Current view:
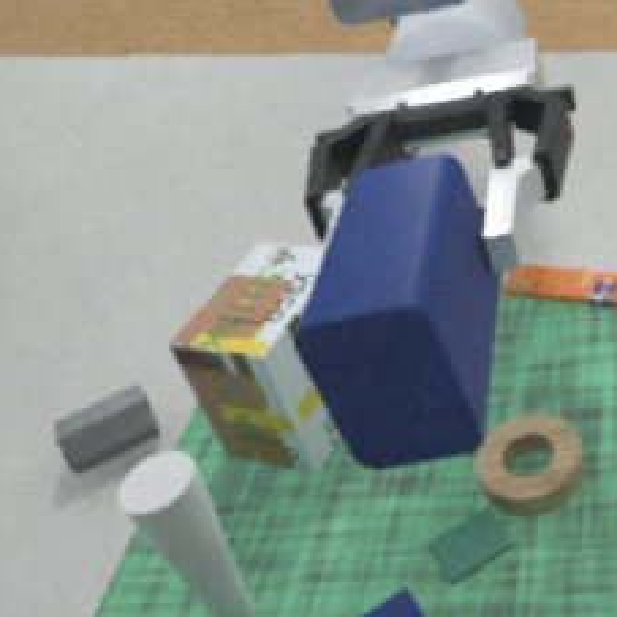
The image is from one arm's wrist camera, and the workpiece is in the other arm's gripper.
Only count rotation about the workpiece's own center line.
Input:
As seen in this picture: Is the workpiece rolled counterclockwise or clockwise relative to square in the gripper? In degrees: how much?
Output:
Counterclockwise, 5 degrees
